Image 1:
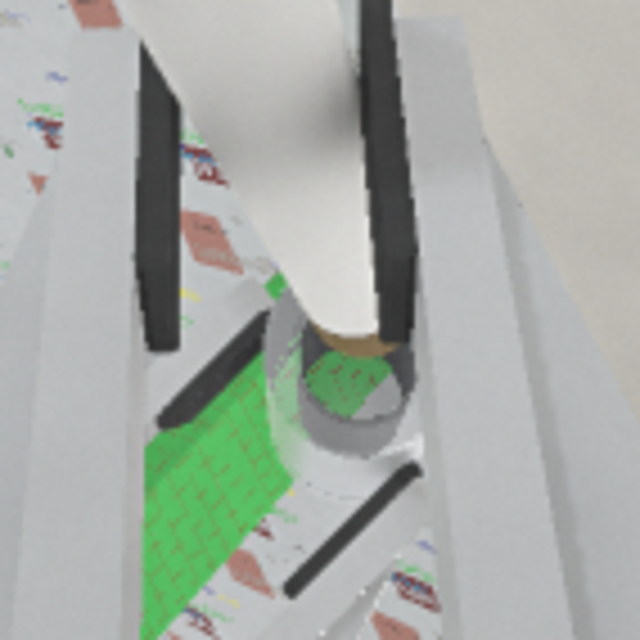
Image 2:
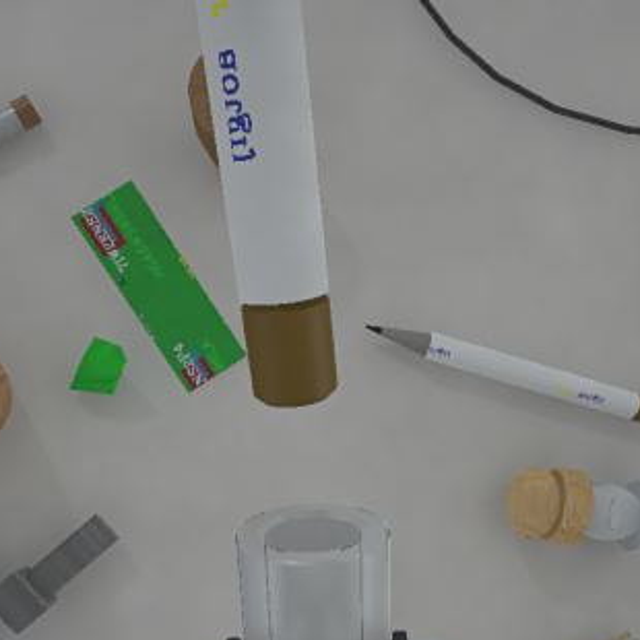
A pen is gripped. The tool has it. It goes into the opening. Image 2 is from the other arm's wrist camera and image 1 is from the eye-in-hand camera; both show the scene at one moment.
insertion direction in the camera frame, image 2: [0.03, 0.94, 0.34]
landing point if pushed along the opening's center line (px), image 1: [358, 335]
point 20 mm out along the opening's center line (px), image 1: [367, 315]
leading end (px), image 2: [296, 396]
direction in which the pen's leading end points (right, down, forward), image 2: [0.11, 0.90, 0.43]
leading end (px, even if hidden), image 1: [364, 301]
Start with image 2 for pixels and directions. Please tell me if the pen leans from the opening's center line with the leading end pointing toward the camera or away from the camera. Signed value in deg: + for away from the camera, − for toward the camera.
5
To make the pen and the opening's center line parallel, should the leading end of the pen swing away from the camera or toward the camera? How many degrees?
5 degrees toward
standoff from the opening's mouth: 18 mm
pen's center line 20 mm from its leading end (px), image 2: [276, 231]
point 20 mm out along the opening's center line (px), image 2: [306, 381]
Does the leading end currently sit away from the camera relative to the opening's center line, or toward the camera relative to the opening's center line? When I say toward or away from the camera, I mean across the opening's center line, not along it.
away
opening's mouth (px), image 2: [312, 529]
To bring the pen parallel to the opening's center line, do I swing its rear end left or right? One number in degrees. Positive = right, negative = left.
4
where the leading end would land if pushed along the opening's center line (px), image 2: [302, 527]
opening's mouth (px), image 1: [360, 351]
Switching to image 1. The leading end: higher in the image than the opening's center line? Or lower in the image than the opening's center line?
higher
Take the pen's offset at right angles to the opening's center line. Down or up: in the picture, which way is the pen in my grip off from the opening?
up
